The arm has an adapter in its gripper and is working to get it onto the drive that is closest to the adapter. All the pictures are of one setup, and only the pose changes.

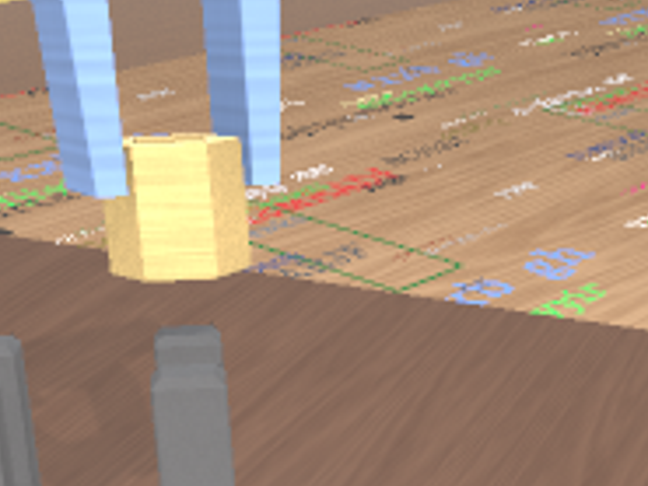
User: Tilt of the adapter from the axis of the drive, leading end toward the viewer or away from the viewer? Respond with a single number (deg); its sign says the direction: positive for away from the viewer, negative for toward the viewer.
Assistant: 0
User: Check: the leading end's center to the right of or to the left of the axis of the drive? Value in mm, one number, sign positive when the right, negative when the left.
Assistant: 0.1
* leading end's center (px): (181, 270)
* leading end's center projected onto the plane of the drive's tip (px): (187, 330)
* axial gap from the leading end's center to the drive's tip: 11.3 mm

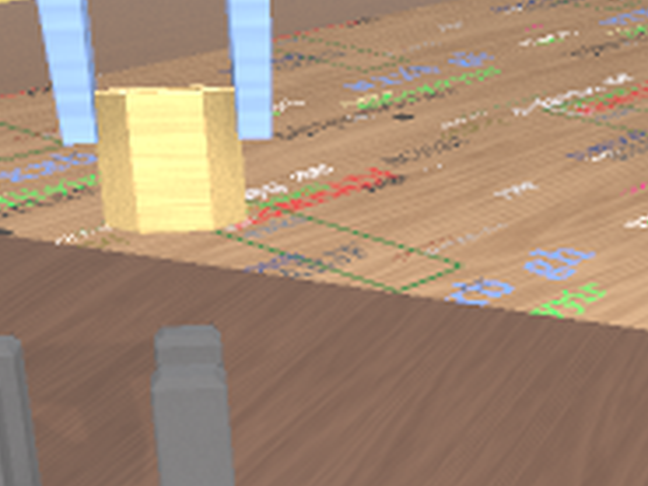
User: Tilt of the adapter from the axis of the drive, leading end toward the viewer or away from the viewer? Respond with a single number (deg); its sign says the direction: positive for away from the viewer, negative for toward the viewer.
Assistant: 0
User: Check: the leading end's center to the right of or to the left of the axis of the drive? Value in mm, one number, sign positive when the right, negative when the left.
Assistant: 0.0
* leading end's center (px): (176, 224)
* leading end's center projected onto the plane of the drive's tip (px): (186, 330)
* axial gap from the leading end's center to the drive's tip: 19.9 mm
